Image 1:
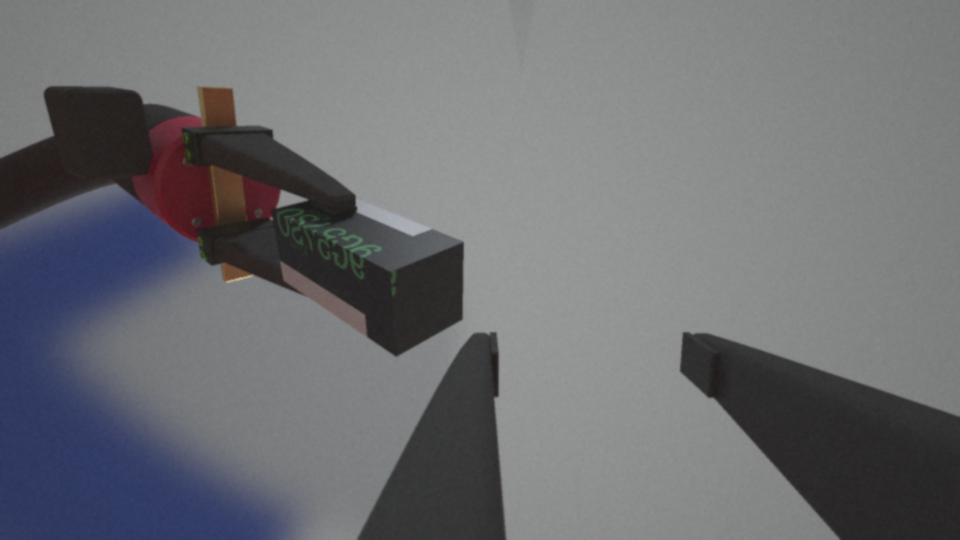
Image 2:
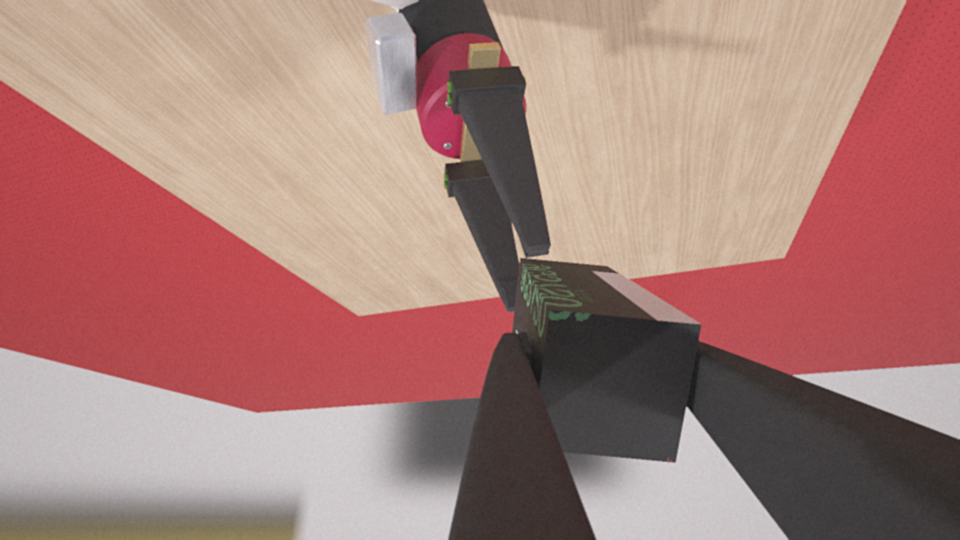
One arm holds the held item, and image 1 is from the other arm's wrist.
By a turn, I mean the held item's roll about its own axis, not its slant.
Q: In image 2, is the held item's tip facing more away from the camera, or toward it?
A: away

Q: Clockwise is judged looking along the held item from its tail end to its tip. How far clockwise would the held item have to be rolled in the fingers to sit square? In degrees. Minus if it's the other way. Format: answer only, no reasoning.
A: -6
